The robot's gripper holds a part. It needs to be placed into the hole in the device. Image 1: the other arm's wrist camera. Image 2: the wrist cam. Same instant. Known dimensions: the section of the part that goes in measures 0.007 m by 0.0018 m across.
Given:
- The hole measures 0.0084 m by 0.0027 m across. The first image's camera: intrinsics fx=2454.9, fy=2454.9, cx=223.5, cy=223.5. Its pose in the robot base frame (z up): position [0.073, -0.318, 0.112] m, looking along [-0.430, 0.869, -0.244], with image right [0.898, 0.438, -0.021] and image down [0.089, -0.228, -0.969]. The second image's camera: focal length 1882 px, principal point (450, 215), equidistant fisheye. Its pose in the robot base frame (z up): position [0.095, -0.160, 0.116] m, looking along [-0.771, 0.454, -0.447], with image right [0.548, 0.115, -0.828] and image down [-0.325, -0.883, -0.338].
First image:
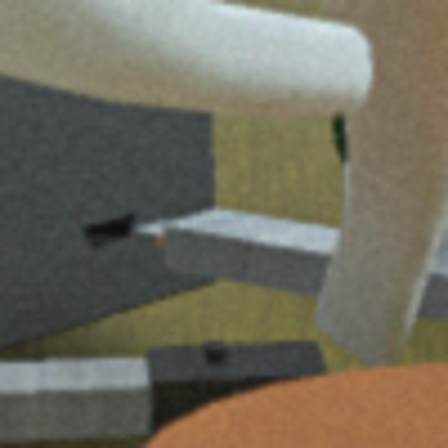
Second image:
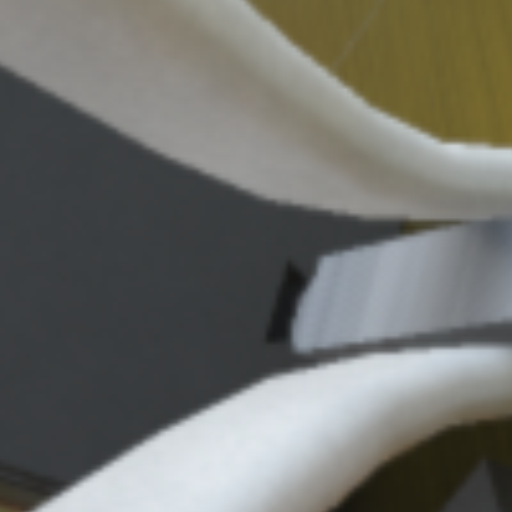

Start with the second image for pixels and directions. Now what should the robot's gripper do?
Swing the part's back end 3° toward the bottom of the picture, pivoting on its tip. Move the part 1.2 mm toward the top of the picture and 2.5 mm to the far side. Then push it straight in.
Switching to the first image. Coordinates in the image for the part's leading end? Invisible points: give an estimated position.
(145, 230)
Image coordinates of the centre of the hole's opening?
(110, 232)
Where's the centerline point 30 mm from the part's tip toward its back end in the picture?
(374, 271)
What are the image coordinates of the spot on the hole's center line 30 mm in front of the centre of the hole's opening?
(320, 276)
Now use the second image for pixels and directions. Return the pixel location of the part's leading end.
(299, 318)
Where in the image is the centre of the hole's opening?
(289, 306)
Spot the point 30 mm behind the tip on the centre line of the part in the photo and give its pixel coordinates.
(469, 287)
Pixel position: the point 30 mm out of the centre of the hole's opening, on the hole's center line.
(443, 294)
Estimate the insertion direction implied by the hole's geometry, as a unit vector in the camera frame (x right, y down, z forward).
[-0.50, 0.08, 0.86]
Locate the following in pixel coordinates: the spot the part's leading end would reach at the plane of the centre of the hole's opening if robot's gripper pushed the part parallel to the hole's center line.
(266, 320)
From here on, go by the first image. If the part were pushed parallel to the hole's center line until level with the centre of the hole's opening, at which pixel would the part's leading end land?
(96, 220)
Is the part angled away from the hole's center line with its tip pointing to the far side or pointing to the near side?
near side
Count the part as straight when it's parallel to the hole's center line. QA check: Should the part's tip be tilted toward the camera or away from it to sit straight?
The tip should be tilted 3° away from the camera.
